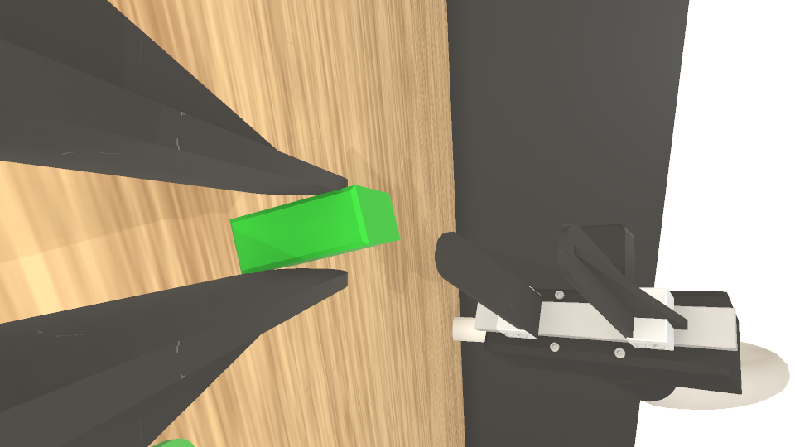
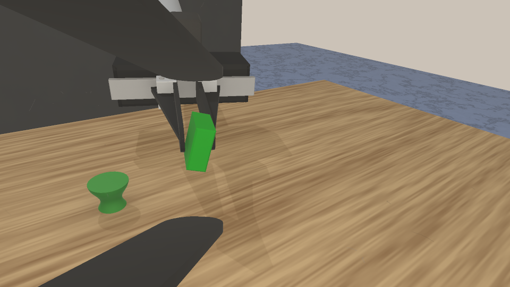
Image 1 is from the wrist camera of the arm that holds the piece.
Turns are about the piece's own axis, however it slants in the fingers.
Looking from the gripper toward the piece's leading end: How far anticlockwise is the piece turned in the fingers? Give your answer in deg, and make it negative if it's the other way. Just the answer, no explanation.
13.8
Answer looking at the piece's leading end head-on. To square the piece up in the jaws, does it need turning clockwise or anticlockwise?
anticlockwise
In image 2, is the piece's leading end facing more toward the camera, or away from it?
toward
